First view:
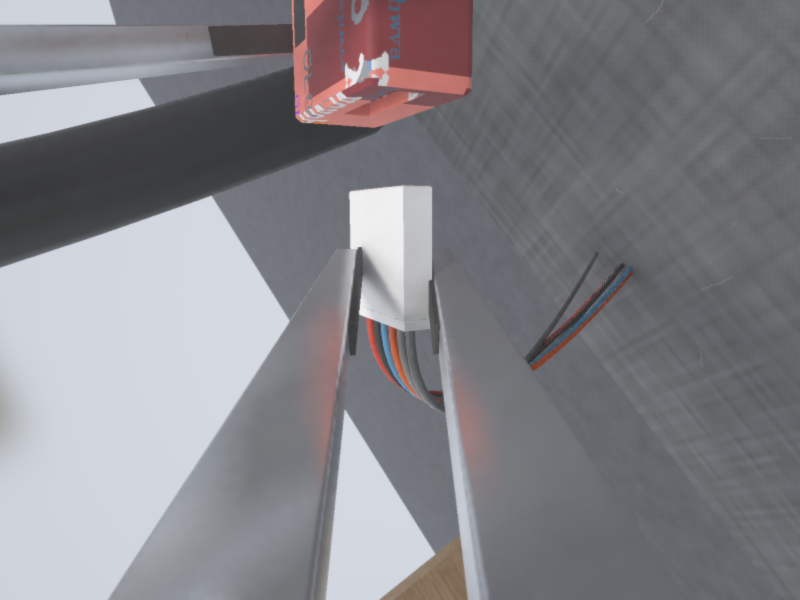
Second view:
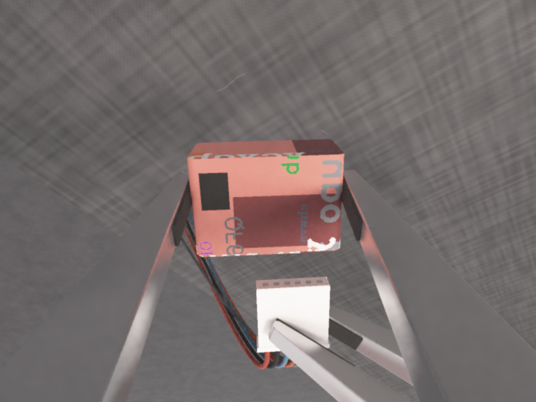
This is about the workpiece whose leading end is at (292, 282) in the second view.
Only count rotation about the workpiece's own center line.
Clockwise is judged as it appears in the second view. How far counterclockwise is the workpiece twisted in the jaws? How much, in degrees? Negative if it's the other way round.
26

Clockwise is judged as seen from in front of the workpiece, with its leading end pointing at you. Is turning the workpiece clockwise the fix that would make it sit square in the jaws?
Yes
